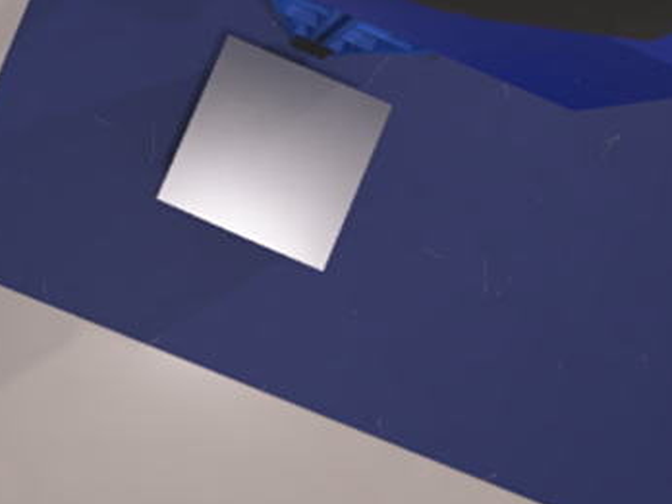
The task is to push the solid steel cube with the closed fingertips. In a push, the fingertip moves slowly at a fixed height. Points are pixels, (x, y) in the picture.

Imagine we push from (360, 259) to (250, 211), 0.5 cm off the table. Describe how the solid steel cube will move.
It slides, and turns clockwise by about 40° (seen from above).
